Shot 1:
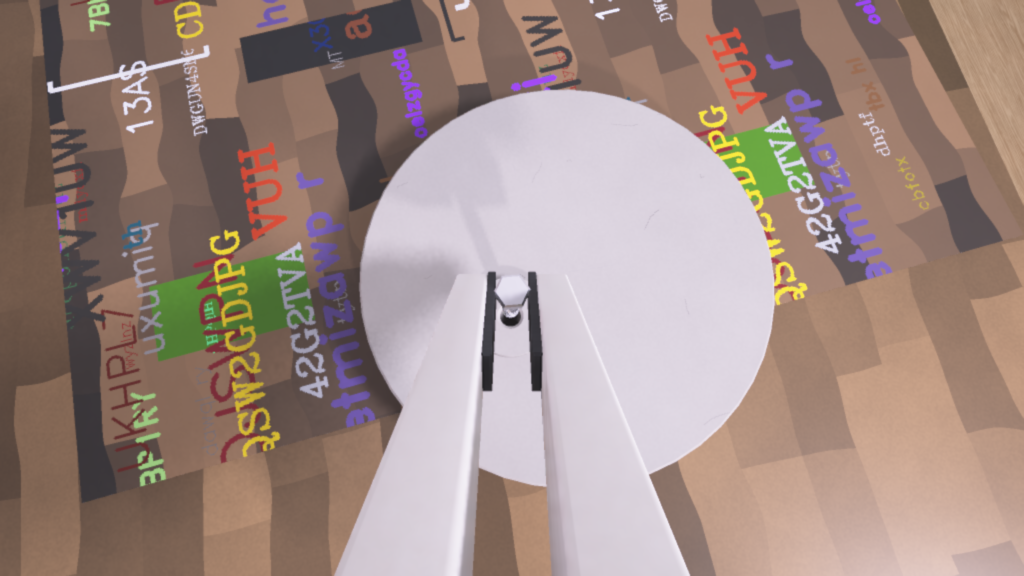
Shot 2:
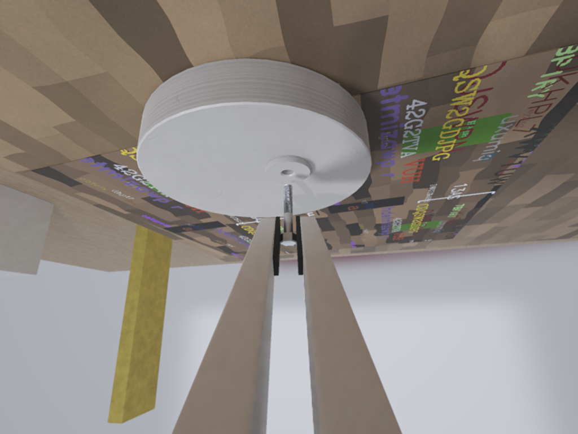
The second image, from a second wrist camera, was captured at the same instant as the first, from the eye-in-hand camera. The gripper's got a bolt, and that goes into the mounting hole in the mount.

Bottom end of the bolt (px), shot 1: (510, 309)
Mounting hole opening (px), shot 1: (510, 315)
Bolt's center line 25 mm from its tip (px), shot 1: (512, 291)
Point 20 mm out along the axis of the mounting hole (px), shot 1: (510, 295)
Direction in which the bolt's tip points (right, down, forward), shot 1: [-0.02, 0.17, 0.98]
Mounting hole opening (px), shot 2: (287, 173)
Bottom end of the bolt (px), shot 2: (288, 186)
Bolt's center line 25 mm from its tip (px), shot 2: (288, 240)
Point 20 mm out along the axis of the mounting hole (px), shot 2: (288, 215)
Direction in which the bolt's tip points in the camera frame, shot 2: [-0.01, -0.92, 0.40]
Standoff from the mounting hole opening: 6.3 mm
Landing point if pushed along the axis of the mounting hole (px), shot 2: (287, 173)
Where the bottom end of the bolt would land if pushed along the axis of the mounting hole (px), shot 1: (510, 315)
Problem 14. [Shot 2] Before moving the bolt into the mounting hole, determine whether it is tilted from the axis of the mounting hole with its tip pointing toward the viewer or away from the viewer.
Away
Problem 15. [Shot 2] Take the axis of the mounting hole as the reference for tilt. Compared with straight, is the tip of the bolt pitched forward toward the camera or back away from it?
The tip is pitched back away from the camera.
